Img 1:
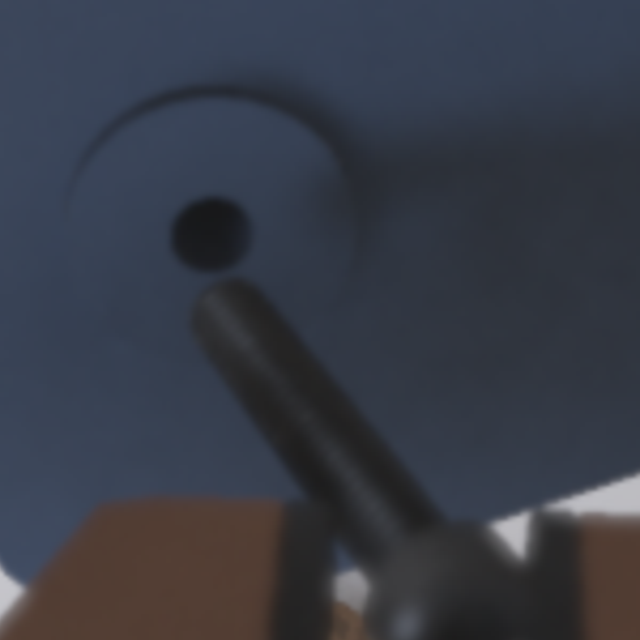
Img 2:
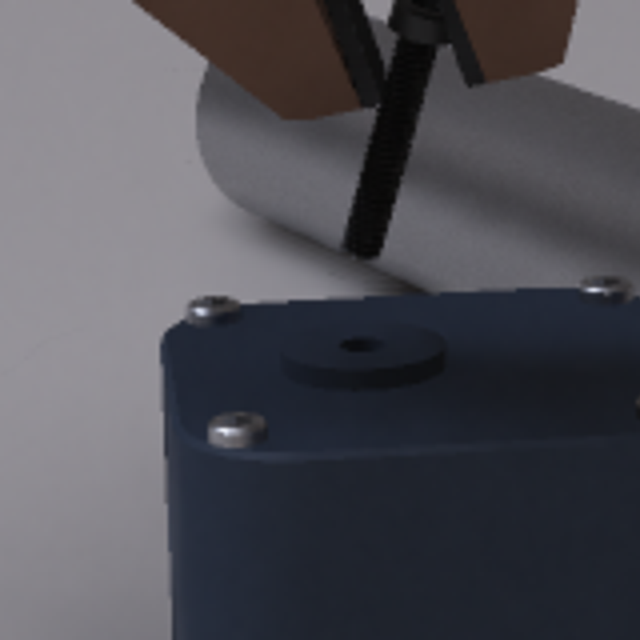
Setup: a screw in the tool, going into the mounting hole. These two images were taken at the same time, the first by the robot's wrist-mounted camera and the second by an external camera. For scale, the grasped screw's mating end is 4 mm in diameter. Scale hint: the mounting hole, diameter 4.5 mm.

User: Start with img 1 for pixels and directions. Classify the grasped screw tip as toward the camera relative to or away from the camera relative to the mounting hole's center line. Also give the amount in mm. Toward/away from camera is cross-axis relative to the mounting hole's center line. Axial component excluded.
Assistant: 0.0 mm

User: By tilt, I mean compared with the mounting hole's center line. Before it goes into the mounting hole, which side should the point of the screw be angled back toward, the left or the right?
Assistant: It should be angled back toward the right.

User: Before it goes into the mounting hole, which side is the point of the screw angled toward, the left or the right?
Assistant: It's angled toward the left.

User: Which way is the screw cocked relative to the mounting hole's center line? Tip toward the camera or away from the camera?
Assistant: toward

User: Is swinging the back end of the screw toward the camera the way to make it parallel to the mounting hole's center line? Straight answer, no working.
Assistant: yes
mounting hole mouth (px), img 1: (212, 235)
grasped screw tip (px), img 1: (225, 312)
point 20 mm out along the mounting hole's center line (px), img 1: (246, 431)
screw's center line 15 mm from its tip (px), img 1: (361, 490)
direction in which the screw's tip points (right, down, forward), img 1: [-0.45, -0.39, 0.81]
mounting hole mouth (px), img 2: (362, 345)
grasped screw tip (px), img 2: (360, 250)
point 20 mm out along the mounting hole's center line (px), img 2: (358, 131)
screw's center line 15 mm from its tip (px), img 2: (402, 99)
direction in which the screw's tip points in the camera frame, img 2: [-0.23, 0.81, 0.54]
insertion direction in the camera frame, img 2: [0.04, 0.90, 0.42]
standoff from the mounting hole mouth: 9.0 mm
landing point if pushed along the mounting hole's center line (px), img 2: (362, 345)
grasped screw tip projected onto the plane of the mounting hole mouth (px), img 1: (212, 235)

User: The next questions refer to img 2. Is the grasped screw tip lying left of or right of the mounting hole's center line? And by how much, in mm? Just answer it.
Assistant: 0.0 mm
